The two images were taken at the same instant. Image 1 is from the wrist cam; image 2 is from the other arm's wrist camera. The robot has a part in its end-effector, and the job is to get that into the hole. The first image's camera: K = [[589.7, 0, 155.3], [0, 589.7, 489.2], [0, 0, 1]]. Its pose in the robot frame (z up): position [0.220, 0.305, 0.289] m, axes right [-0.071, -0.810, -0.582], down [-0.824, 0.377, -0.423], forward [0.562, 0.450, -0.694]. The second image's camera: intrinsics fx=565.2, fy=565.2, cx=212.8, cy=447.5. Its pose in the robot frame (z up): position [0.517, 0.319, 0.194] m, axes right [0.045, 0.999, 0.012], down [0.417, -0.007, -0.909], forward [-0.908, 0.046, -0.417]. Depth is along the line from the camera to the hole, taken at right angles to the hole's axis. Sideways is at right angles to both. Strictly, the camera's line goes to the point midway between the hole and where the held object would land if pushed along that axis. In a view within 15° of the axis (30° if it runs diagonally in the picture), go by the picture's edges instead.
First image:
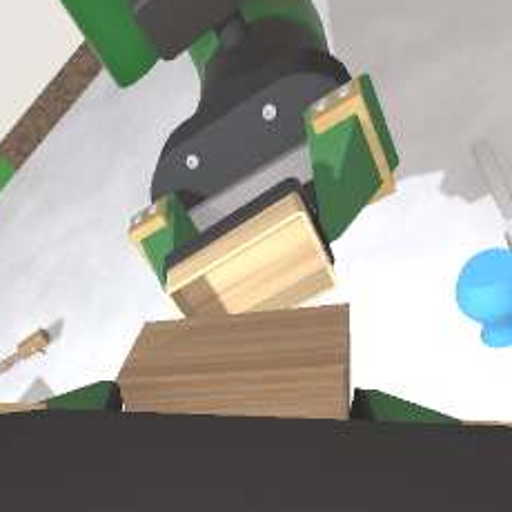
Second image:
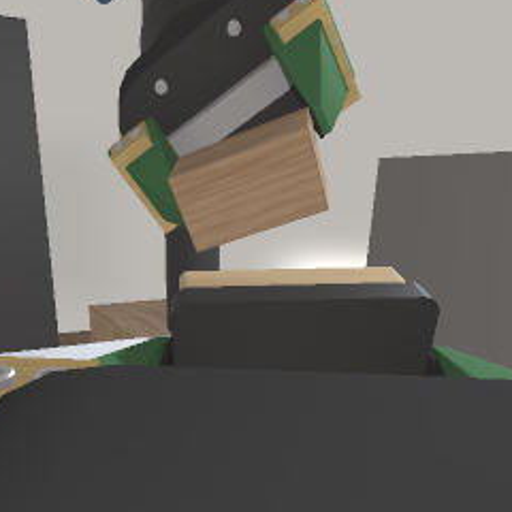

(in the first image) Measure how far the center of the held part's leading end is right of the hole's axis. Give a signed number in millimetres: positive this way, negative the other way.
-3.1

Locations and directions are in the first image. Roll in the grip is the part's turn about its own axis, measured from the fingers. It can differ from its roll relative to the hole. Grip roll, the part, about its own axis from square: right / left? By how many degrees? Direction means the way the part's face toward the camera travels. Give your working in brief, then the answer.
Across its leading end, its midline runs from [159, 366] to [347, 353]
Square in the fingers, that would run from [157, 349] to [345, 372]
So it's rolled about 12° left
Answer: left, 12°

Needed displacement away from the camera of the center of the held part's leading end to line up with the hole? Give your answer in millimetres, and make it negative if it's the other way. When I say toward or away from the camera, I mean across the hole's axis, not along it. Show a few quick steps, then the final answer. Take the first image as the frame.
The first image: leading end at [248, 360], hole at [250, 289]
The second image: leading end at [248, 195], hole at [284, 329]
Let g be the gap along the axis, d the offset away from the first image's camera, and s the offset to the right in the first image
s ≈ -3.1 mm
In the first image it looks 15.6 mm out along the axis: 0.49 g + 0.87 d + 0.01 s = 15.6
In the second image it looks 43.0 mm out along the axis: 0.42 g - 0.91 d + 0.01 s = 43.0
Solving: g = 63.7 mm, d = -17.9 mm
Answer: 17.9

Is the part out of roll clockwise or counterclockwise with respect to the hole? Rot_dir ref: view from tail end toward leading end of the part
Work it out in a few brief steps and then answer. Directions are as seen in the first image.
Across its leading end, its midline runs from [159, 366] to [347, 353]
Matched to the hole, that would run from [171, 392] to [340, 323]
So it's rolled about 20° clockwise
Answer: clockwise

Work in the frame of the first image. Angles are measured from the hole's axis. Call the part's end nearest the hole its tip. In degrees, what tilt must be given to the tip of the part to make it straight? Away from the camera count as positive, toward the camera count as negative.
-5°

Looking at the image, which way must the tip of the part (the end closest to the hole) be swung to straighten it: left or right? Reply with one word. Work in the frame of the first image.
left

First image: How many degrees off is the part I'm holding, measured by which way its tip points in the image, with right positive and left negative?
12°
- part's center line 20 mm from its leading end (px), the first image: [235, 411]
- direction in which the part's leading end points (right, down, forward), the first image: [0.25, -0.69, 0.68]
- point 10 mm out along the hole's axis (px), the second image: [278, 313]
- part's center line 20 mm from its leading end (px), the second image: [252, 174]
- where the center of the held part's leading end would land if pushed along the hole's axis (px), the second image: [274, 255]
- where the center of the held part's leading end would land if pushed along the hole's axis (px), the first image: [233, 239]
